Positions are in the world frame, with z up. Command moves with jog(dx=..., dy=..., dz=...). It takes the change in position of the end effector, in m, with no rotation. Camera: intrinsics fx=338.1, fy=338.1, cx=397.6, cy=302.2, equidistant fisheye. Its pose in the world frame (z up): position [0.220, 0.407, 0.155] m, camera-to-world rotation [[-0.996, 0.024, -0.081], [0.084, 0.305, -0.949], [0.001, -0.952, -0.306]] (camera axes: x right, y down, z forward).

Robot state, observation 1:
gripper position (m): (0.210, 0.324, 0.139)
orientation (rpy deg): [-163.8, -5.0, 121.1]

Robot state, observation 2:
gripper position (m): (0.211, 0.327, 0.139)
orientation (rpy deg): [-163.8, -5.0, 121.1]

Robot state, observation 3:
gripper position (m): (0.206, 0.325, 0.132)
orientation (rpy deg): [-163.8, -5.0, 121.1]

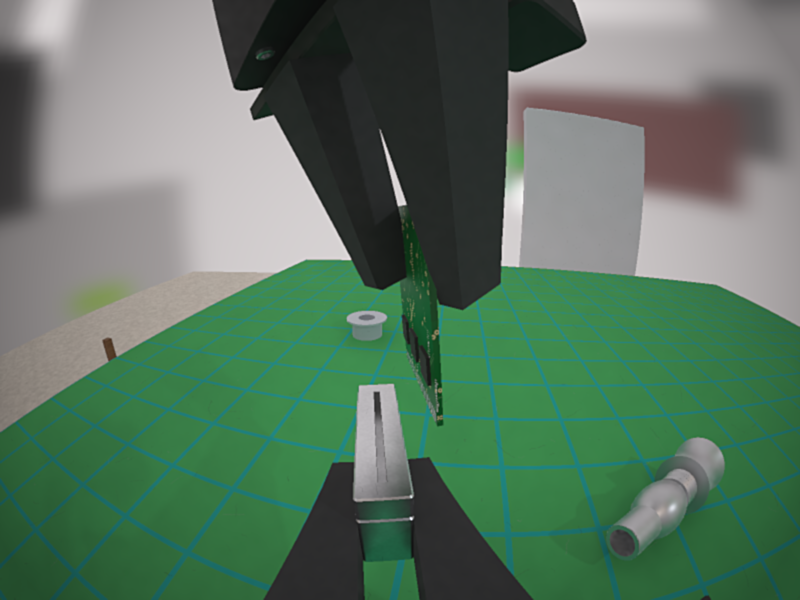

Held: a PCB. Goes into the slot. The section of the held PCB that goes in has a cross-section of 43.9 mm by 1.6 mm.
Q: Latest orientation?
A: [-163.8, -5.0, 121.1]

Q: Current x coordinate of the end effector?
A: 0.206

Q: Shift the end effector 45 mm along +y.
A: jog(dx=0.000, dy=0.045, dz=0.000)

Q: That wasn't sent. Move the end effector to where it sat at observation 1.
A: jog(dx=0.004, dy=-0.001, dz=0.007)

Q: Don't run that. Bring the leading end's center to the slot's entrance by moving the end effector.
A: jog(dx=0.014, dy=0.013, dz=-0.005)
